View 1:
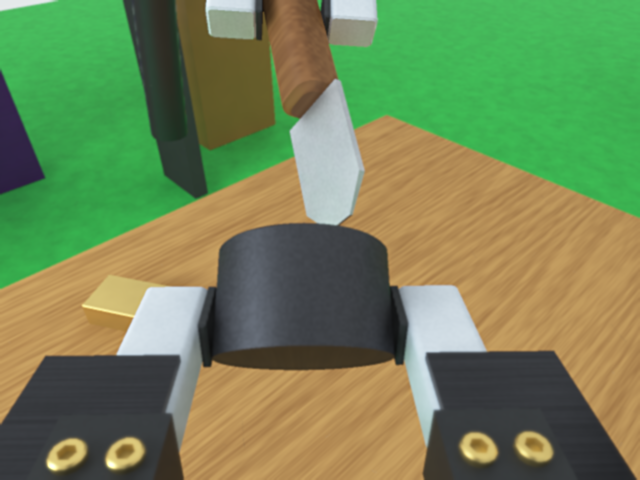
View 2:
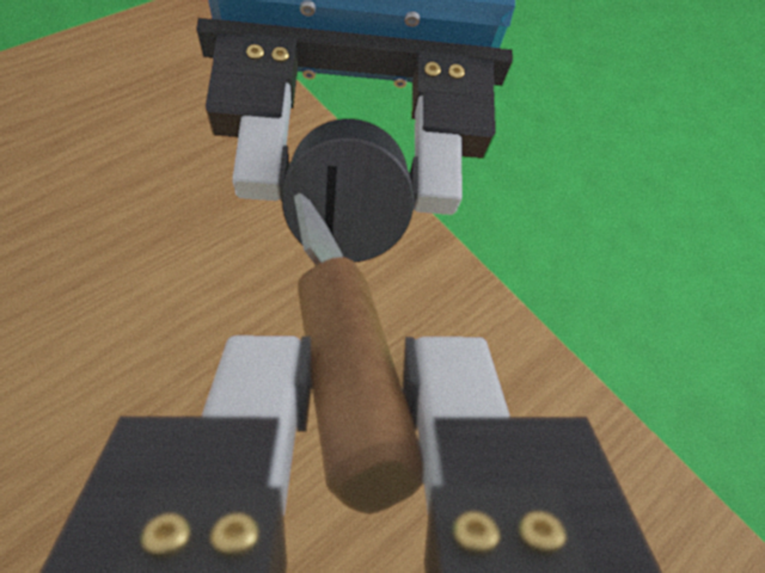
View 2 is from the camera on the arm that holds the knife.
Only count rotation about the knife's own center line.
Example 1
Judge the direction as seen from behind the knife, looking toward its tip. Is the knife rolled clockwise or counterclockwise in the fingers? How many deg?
counterclockwise, 29°
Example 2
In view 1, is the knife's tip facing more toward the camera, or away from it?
toward
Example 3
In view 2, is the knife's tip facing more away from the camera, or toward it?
away
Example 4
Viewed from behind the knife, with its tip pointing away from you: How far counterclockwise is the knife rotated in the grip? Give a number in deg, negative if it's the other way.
29
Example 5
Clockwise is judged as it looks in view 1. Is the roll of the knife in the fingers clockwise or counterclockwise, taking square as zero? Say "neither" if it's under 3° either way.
clockwise
